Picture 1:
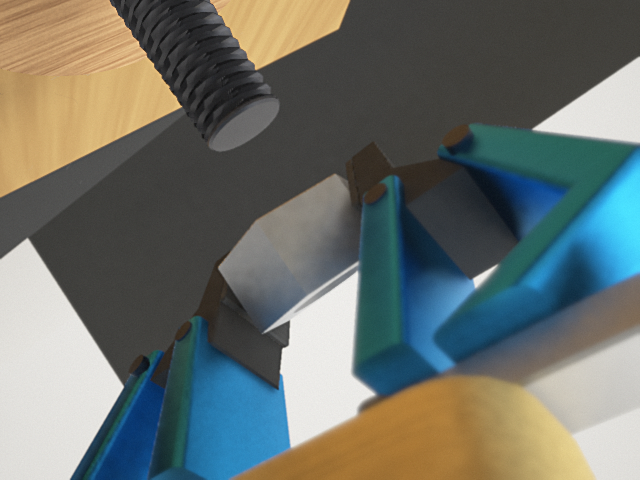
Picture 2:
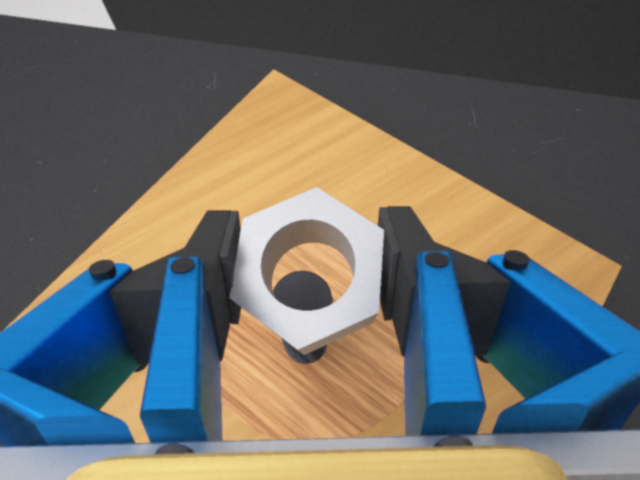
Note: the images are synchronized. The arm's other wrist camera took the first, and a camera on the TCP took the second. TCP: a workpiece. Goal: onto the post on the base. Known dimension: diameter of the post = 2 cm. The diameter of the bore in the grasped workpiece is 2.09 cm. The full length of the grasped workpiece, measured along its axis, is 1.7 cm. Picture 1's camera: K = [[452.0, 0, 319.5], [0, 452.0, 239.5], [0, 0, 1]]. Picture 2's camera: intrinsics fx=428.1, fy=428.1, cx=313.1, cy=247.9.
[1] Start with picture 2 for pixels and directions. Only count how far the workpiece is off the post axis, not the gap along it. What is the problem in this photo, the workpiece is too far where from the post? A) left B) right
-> B
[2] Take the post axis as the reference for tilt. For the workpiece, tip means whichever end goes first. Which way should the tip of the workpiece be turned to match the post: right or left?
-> Left
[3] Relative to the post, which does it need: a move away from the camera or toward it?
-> away
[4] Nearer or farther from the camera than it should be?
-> nearer
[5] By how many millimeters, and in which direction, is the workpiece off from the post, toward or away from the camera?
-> 3.0 mm toward the camera
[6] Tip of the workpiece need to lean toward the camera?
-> Yes
